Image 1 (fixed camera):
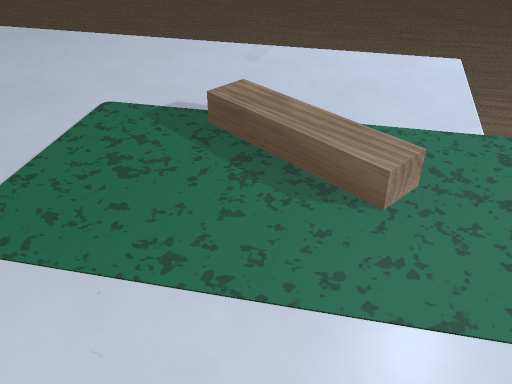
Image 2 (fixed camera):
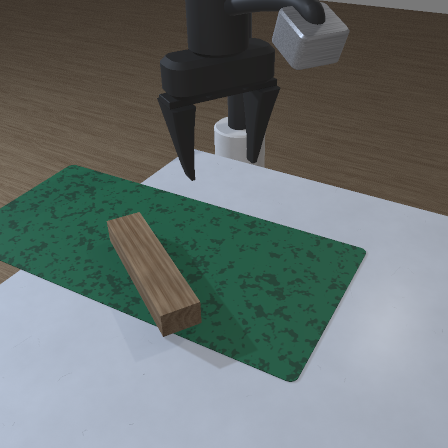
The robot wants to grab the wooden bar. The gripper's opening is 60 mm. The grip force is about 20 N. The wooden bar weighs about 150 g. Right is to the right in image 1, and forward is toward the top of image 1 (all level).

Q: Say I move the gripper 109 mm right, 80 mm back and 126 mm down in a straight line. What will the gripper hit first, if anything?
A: Nothing
